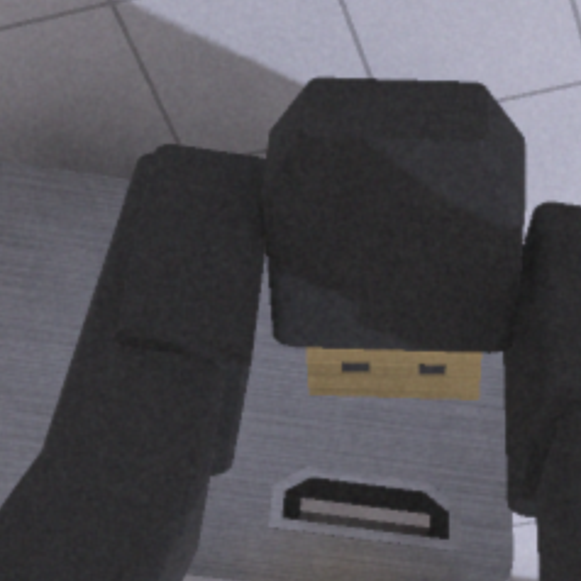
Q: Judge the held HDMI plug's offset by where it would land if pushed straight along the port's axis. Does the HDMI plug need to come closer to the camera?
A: Yes.
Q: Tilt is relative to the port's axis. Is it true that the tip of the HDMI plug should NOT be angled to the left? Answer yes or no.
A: no
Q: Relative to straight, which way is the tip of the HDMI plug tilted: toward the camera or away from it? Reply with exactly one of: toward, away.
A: away
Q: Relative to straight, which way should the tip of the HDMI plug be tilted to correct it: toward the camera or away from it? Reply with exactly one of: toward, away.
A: toward
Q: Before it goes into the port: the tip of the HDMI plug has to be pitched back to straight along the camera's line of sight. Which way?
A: Toward the lens
